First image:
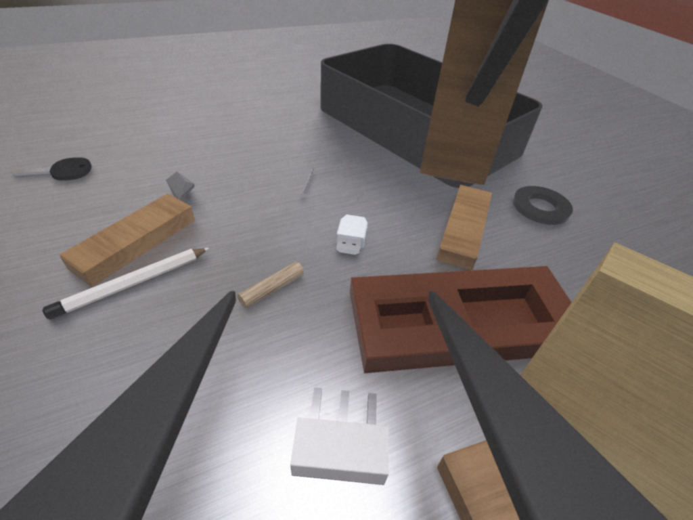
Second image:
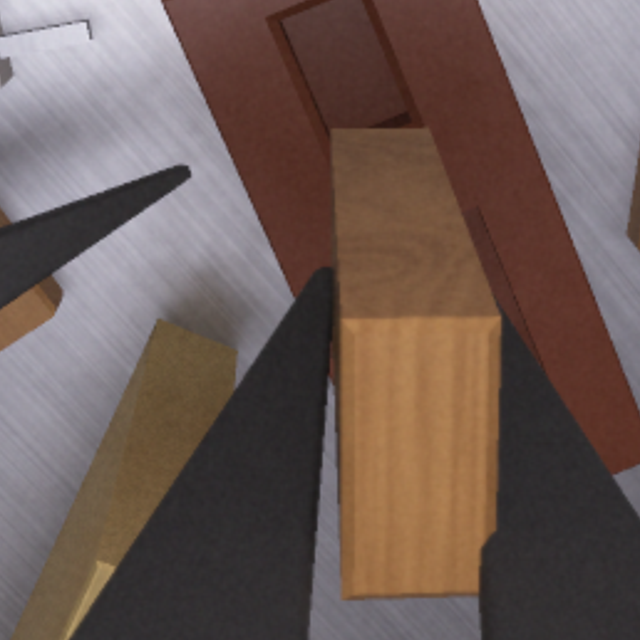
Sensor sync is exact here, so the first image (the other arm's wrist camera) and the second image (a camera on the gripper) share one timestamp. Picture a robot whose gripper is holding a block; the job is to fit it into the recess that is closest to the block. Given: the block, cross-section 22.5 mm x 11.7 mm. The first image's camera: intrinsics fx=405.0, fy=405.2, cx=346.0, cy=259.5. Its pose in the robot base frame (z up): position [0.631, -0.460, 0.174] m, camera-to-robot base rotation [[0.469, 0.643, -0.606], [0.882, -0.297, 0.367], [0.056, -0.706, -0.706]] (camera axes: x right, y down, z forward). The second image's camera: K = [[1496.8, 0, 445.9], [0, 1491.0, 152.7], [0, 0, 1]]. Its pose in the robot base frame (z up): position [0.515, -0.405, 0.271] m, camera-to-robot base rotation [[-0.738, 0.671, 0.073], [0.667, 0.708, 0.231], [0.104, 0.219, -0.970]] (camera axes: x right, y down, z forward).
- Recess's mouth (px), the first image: x=405, y=312
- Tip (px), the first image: x=452, y=171
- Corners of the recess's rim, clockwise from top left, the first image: x=377, y=302, x=426, y=299, x=434, y=322, x=383, y=326
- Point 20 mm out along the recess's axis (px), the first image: x=412, y=285
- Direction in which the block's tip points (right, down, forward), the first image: [-0.05, 0.70, 0.72]
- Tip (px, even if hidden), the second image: x=379, y=216
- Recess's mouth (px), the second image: x=346, y=74
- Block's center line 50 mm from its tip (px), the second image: x=402, y=359
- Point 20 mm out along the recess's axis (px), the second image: x=351, y=94
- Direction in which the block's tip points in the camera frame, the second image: [-0.09, -0.21, 0.97]
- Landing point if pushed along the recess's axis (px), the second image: x=351, y=94
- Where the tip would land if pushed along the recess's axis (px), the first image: x=413, y=312
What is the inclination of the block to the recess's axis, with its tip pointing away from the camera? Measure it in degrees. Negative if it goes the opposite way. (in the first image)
1.1
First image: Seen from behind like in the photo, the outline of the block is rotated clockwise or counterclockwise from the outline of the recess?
clockwise
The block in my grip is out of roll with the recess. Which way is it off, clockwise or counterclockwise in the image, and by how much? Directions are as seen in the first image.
Clockwise, by 22.5°.
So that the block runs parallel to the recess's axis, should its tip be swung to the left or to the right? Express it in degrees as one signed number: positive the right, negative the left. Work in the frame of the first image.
-0.3
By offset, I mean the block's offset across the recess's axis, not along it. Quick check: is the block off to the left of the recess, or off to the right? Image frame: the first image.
It's off to the right.
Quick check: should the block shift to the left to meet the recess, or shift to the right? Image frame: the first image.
It should shift to the left.
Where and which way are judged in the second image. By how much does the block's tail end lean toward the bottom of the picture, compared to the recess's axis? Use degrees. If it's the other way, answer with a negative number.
-0.4
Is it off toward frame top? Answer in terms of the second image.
No
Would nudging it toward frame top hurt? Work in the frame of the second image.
No
